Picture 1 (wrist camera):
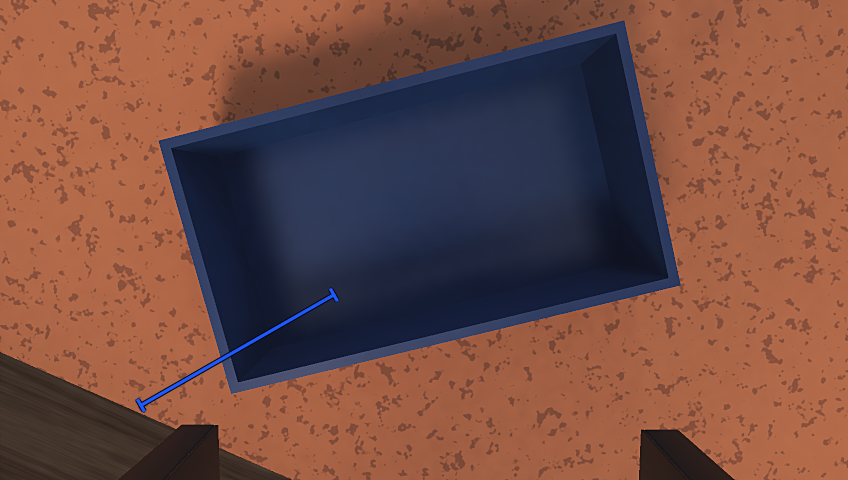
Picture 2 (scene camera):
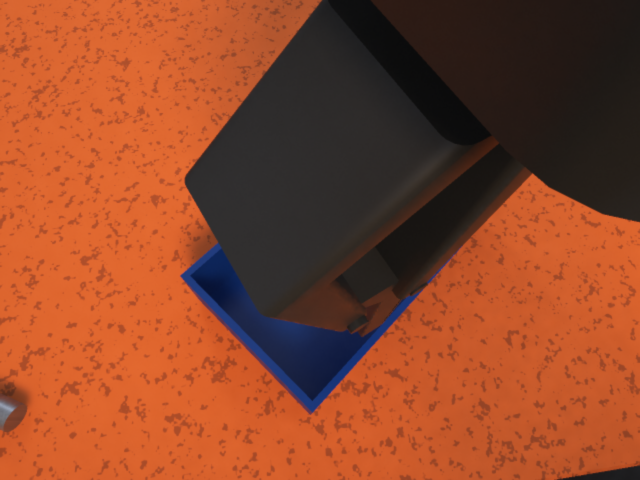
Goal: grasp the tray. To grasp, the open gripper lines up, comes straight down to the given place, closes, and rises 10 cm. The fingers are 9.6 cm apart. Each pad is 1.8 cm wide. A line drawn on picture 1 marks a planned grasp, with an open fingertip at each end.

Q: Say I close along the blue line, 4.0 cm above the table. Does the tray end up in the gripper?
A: Yes
